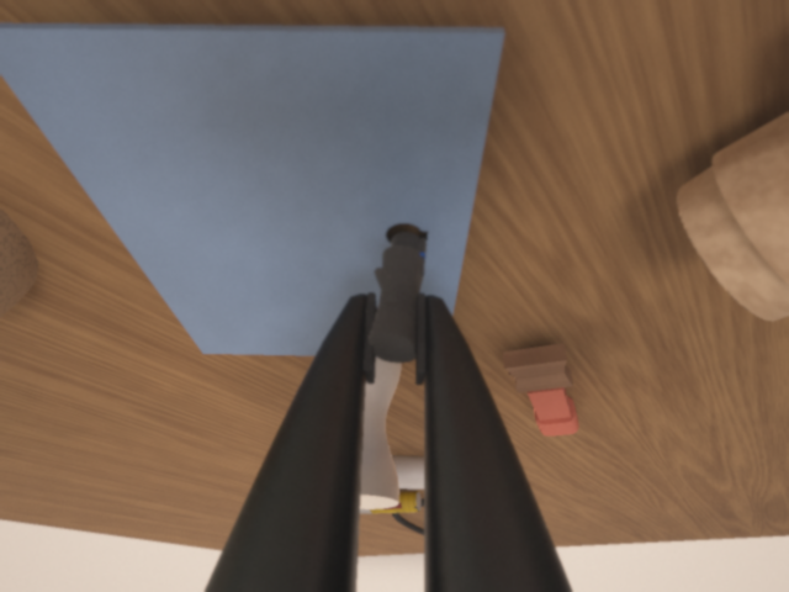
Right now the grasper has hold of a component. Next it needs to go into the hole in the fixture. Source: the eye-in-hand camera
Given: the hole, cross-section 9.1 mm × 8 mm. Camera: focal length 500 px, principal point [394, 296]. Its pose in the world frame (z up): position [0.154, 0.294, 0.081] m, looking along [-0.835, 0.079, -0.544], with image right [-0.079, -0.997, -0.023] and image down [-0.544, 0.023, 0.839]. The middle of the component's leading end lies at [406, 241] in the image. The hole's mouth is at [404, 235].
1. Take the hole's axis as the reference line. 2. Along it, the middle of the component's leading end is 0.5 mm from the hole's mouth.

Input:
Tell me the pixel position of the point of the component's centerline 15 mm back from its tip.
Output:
[399, 295]
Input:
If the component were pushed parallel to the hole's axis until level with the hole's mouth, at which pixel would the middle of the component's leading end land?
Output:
[406, 239]
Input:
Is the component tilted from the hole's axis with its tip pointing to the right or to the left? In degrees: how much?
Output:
5 degrees right
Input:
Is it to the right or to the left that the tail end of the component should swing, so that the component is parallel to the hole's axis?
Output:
right
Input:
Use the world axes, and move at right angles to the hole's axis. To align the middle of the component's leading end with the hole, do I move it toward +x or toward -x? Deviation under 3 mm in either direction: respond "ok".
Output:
ok
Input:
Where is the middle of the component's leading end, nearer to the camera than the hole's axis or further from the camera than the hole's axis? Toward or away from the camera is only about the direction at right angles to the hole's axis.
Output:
further
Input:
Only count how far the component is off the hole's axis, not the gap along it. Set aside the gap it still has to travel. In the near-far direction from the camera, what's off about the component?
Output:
It's too far from the camera.
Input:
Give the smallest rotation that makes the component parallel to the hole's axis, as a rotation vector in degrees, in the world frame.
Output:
[5, 0, 0]
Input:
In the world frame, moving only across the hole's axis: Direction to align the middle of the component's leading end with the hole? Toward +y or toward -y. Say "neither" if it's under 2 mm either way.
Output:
neither
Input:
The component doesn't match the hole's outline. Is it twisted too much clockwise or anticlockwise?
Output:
anticlockwise
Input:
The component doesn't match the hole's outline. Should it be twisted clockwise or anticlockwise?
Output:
clockwise
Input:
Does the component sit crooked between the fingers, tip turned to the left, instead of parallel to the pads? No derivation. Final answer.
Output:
no
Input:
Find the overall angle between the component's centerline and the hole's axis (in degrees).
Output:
5
